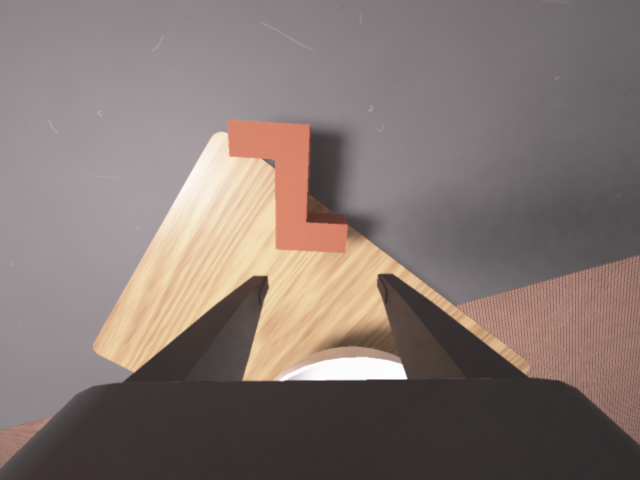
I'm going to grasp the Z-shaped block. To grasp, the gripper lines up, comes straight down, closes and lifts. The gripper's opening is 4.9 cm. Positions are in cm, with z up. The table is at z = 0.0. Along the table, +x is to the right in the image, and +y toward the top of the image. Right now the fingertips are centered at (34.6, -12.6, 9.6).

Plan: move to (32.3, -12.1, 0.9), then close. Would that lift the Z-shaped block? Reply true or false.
false

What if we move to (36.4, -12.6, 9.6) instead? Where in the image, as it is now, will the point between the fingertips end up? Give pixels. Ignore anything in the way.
(364, 280)
